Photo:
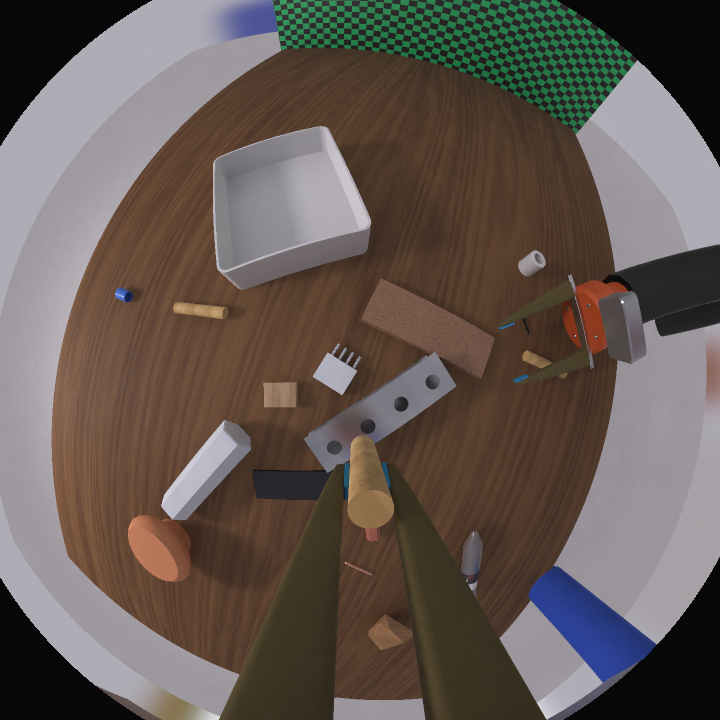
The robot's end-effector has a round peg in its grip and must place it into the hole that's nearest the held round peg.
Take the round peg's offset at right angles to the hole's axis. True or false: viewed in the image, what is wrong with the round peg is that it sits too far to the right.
False

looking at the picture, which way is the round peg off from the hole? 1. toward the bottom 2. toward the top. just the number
2
